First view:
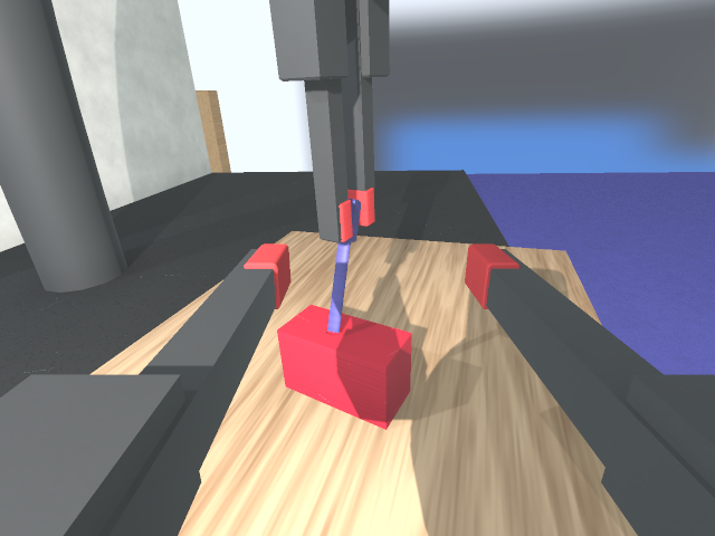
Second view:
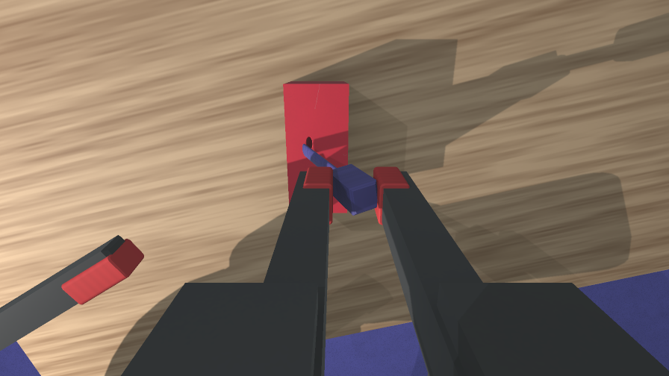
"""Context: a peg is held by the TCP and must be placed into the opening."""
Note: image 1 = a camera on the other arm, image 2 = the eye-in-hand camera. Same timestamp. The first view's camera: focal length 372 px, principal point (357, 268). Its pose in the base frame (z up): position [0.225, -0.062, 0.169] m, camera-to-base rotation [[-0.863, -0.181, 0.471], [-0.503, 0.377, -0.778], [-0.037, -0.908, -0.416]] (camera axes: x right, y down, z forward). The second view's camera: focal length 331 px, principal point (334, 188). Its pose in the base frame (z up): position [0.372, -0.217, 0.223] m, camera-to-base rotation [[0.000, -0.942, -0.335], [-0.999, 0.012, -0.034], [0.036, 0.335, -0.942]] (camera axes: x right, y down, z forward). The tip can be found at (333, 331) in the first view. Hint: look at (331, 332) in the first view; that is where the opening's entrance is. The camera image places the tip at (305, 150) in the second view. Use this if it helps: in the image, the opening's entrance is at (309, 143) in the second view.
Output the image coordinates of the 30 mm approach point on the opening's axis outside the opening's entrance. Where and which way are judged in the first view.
(328, 287)
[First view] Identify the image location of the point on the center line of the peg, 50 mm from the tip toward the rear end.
(344, 245)
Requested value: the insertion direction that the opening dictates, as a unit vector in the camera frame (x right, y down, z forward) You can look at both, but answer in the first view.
[0.04, 0.91, 0.42]
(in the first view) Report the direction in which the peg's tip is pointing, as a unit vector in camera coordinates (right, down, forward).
[-0.13, 0.98, 0.15]
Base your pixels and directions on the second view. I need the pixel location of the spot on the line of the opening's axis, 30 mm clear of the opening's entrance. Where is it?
(307, 157)
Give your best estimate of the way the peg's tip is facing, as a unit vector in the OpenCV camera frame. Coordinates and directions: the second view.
[-0.35, -0.32, 0.88]
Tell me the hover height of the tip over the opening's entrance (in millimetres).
3.3 mm
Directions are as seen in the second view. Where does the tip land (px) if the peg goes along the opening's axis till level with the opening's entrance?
(305, 148)
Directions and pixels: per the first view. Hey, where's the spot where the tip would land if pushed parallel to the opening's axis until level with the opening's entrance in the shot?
(333, 336)
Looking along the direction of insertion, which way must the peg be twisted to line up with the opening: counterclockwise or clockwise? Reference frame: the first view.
clockwise
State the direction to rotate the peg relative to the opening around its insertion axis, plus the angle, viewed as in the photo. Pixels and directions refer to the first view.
clockwise, 11°
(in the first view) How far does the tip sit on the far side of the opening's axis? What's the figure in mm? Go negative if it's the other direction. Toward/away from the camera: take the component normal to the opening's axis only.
-3.4
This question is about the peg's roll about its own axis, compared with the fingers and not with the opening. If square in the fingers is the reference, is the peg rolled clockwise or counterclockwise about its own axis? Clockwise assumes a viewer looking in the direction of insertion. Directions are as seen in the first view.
counterclockwise
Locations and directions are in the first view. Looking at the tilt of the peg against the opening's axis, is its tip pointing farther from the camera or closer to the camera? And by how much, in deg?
closer, 15 degrees
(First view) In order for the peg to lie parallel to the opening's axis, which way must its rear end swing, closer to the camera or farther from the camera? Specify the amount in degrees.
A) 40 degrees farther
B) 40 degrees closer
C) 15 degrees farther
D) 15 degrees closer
D
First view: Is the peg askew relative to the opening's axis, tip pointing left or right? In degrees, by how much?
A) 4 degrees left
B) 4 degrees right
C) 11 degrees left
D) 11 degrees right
C
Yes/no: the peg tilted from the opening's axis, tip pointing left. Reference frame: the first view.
yes
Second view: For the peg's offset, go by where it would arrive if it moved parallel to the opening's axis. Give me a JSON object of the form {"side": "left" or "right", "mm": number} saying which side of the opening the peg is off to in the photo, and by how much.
{"side": "left", "mm": 2.3}
